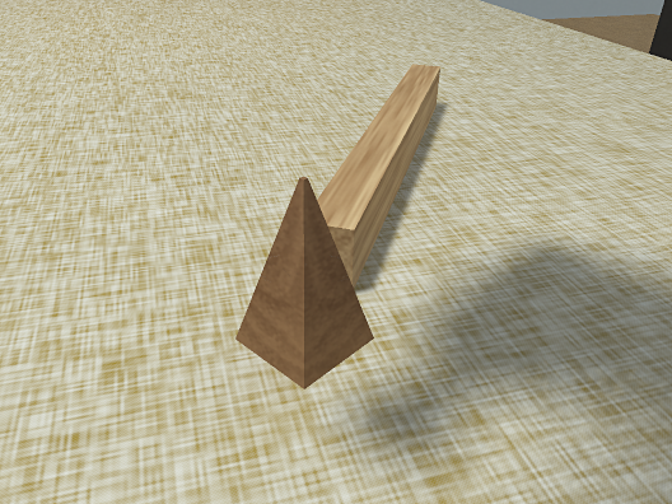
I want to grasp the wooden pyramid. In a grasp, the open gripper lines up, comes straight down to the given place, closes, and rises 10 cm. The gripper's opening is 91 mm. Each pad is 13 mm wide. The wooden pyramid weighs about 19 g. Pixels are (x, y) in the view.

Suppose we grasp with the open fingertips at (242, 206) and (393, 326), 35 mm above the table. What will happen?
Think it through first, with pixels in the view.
Way in: clear.
The fingers overlap it by 31 mm from their tips.
Width at the pads: 19 mm
Once gripped, the pads press on it about 15° from head-on.
Weight: about 19 g
Center of mass: (304, 301), 2 mm horizontally from the middle of where it's gripped
The pads can hold that.
Answer: It's held firmly, and lifts cleanly.
